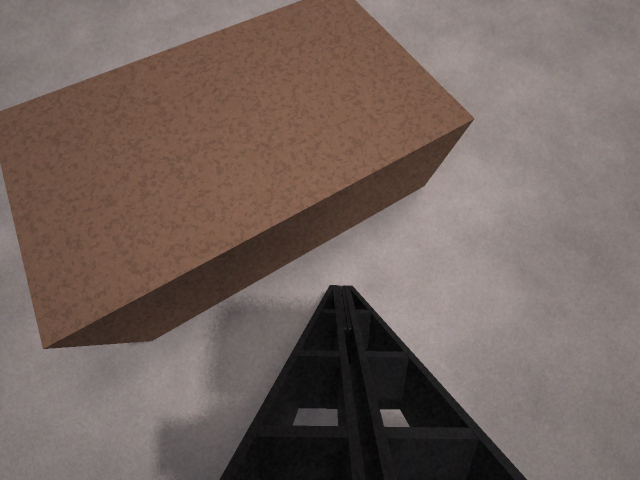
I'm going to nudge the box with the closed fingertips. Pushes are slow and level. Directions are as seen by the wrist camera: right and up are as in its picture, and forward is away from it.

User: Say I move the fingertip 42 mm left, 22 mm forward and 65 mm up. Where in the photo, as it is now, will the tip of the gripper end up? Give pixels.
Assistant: (259, 172)

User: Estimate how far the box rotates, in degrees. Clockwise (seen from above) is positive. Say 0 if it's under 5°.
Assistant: 0
